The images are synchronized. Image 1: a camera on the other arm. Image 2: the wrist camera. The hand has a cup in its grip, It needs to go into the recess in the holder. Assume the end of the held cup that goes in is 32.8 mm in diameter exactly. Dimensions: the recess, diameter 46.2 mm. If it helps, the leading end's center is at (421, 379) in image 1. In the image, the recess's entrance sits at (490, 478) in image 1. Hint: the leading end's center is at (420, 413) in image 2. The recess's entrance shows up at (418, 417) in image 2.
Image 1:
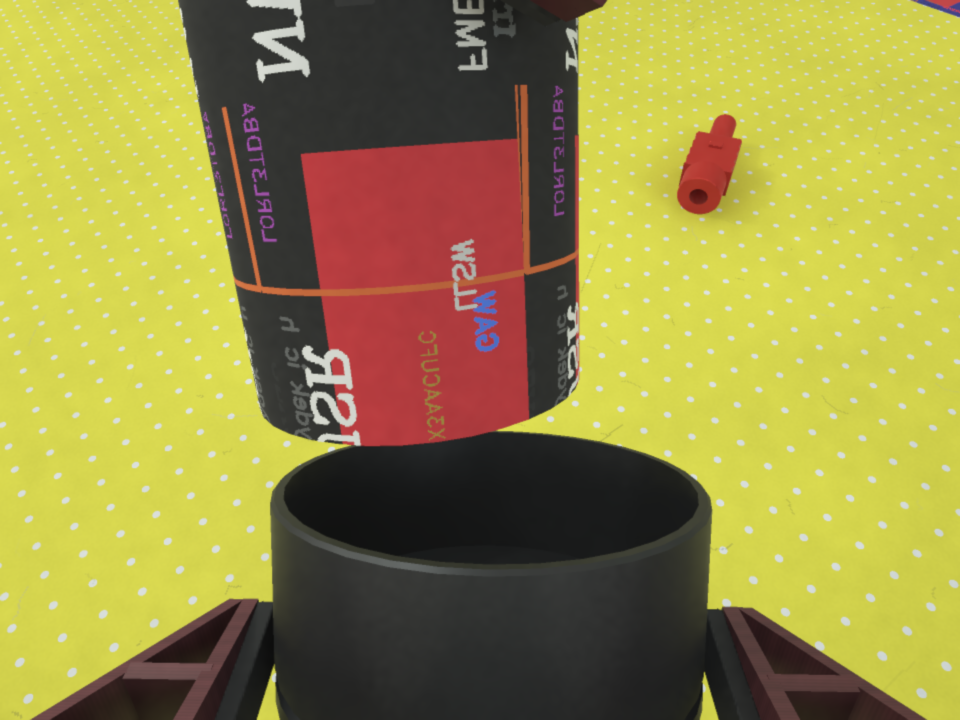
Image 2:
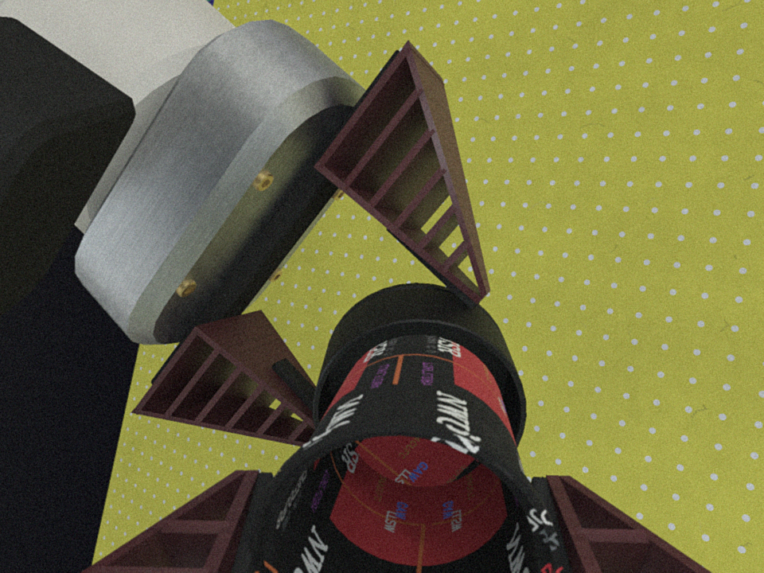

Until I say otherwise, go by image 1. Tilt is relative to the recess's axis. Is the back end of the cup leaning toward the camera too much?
Yes
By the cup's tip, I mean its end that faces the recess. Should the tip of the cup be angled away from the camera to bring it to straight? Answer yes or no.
no
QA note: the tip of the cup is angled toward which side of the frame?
Right
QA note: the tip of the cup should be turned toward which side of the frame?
Left
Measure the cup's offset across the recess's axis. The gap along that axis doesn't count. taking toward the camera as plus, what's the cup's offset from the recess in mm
+5.8 mm
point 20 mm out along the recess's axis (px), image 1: (492, 306)
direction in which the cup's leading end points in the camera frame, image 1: [0.07, 0.96, 0.28]
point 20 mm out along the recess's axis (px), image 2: (421, 478)
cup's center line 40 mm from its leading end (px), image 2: (403, 546)
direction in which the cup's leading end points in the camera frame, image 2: [0.12, -0.18, 0.98]
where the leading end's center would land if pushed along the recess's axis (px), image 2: (418, 381)
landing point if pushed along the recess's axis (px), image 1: (422, 495)
